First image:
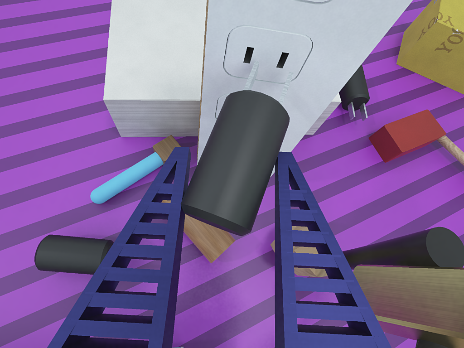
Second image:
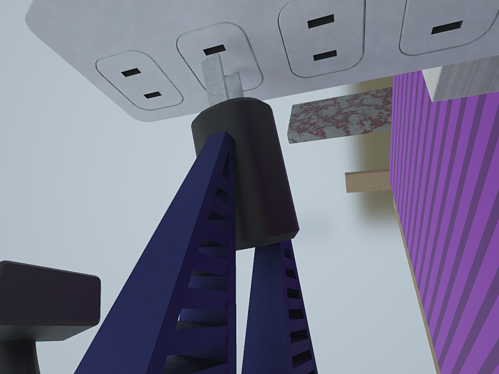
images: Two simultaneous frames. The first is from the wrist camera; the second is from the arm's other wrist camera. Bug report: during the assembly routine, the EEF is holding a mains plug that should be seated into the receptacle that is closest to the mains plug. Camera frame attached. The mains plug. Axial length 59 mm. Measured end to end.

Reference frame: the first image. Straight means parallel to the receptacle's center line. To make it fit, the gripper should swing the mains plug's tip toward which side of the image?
Left
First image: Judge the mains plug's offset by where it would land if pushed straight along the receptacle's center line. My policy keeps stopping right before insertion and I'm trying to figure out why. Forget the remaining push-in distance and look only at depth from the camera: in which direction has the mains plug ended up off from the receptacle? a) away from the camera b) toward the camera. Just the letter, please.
a
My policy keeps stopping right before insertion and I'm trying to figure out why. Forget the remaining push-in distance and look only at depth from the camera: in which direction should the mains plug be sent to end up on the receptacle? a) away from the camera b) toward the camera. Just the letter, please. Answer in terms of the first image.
b
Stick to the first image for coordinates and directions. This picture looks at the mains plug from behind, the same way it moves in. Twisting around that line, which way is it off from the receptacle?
Counterclockwise.
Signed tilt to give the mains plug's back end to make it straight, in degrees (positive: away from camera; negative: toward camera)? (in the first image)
-4°
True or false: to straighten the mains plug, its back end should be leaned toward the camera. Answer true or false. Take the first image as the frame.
true
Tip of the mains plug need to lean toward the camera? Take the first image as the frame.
No
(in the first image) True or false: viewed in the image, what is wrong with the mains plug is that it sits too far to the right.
True
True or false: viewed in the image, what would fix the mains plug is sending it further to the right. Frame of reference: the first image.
False
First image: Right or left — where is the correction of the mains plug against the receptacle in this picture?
Left
